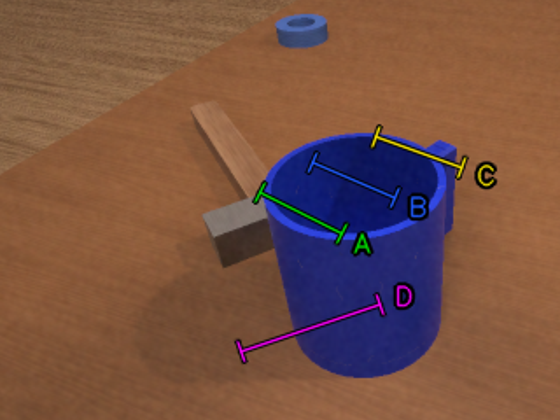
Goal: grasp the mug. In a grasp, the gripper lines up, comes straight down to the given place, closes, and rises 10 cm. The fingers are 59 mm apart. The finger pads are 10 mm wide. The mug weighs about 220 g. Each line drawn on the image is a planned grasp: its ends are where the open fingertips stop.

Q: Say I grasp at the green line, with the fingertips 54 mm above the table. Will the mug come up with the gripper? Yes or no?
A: Yes
